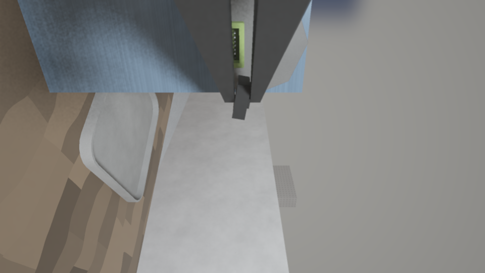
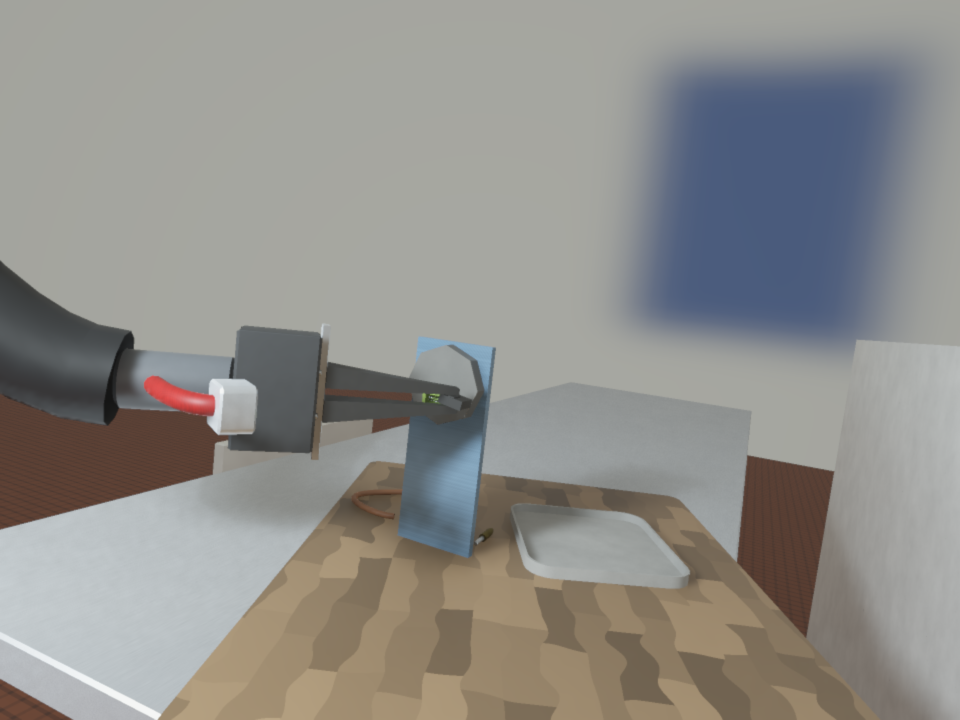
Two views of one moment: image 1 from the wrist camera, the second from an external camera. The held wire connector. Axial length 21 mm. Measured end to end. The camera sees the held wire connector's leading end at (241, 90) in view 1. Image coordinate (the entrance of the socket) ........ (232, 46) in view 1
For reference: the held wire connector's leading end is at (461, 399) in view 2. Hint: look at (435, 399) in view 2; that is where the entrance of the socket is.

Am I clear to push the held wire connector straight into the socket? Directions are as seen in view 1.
No. Twist the held wire connector 10° counterclockwise, as seen from its back end. Move the held wire connector 5.4 mm left and 27.8 mm up in the image. Then guide it straight in.
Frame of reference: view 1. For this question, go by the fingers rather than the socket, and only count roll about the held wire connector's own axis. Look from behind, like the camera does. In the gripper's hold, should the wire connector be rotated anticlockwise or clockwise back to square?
It should be rotated anticlockwise by 10 degrees.
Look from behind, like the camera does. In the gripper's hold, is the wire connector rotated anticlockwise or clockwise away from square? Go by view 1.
It's rotated clockwise by 10 degrees.
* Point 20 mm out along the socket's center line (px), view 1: (231, 52)
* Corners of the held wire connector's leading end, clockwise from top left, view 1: (238, 74), (249, 76), (244, 105), (233, 103)
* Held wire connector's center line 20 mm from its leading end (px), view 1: (241, 102)
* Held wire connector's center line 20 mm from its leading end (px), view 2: (450, 401)
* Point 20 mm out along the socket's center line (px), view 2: (423, 401)
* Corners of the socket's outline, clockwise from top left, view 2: (425, 393), (445, 397), (444, 406), (424, 402)
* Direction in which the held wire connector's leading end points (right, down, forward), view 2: [0.43, -0.04, 0.90]
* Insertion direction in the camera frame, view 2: [0.46, -0.03, 0.89]
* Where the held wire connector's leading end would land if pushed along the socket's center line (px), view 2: (463, 399)
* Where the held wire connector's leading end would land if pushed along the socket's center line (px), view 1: (241, 88)
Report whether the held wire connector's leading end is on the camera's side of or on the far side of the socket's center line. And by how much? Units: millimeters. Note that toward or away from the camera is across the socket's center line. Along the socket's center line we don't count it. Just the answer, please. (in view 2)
Camera's side, 28.1 mm
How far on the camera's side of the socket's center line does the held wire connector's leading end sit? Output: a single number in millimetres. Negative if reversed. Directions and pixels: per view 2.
+28.1
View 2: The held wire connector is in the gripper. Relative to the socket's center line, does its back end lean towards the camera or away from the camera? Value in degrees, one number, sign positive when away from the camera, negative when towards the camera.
-2
